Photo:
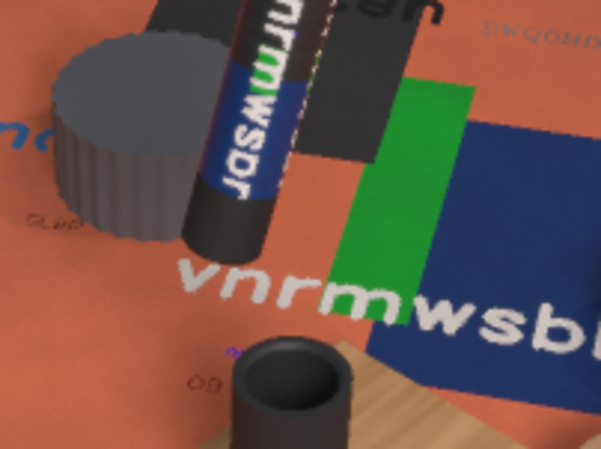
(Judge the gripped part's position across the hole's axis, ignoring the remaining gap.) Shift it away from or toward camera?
Toward
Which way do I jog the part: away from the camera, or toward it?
toward
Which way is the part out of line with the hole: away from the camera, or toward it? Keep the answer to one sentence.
It is out of line away from the camera.
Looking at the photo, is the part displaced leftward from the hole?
Yes
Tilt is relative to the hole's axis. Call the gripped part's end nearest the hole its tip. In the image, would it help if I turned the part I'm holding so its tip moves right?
Yes
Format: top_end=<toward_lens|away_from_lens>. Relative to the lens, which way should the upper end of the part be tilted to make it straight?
top_end=toward_lens
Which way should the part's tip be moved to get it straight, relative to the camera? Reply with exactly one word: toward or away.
away
